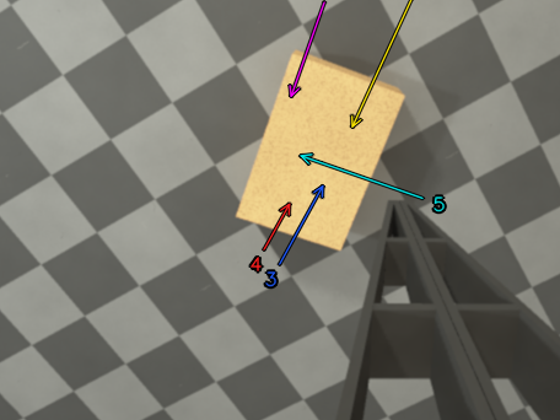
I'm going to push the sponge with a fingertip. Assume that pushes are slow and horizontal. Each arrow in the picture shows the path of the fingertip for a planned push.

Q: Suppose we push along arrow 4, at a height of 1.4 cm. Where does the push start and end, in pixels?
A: From [263, 249] to [289, 204]

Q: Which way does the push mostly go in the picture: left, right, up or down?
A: up

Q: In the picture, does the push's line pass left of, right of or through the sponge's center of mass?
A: Through it

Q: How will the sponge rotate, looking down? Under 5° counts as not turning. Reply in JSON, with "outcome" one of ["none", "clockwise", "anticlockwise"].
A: {"outcome": "none"}
